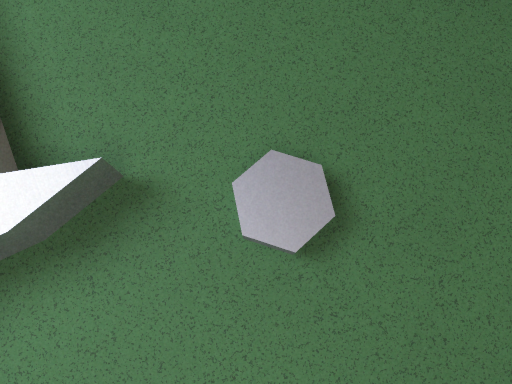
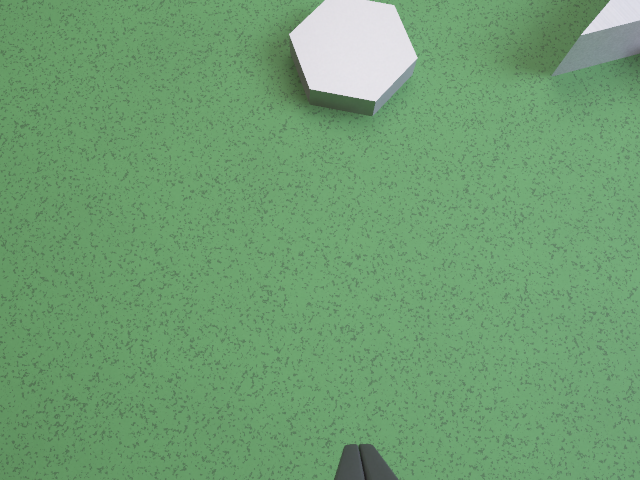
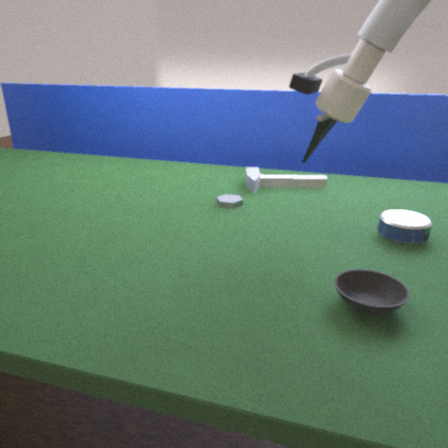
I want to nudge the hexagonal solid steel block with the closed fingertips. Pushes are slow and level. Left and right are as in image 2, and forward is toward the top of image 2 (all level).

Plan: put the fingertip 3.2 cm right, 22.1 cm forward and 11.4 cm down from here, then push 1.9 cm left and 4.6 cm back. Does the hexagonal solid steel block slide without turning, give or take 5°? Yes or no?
Yes
